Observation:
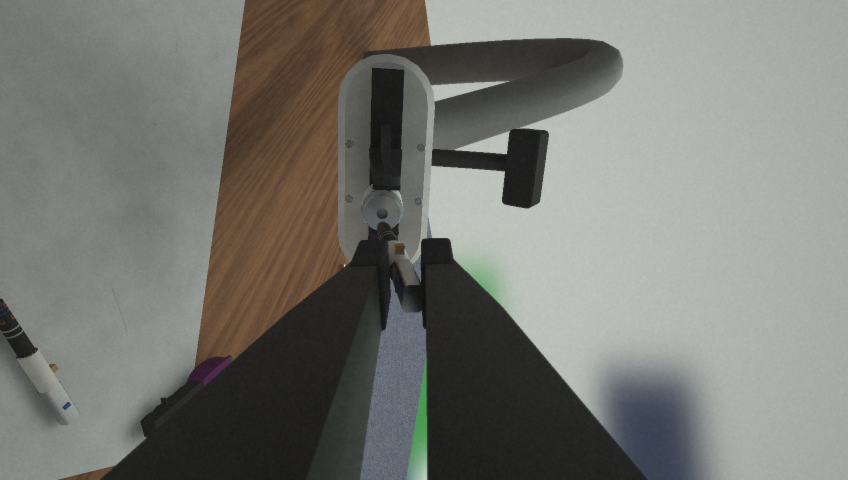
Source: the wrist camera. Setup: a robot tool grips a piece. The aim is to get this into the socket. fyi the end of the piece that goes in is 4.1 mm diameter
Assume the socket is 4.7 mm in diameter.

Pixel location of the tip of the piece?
x=382, y=226
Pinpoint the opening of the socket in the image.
x=382, y=213
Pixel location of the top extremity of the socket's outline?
x=382, y=208
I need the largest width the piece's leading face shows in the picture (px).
10
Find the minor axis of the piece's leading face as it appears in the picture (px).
10
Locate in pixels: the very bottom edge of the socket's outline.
x=382, y=219
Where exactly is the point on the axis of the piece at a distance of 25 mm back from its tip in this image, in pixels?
x=390, y=244
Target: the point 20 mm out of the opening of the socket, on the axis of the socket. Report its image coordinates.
x=382, y=226
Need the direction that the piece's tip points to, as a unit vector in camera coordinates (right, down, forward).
[-0.20, -0.30, 0.93]
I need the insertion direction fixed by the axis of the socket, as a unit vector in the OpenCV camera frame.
[-0.09, -0.31, 0.94]
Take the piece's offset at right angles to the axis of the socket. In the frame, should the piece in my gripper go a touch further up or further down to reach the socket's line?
up
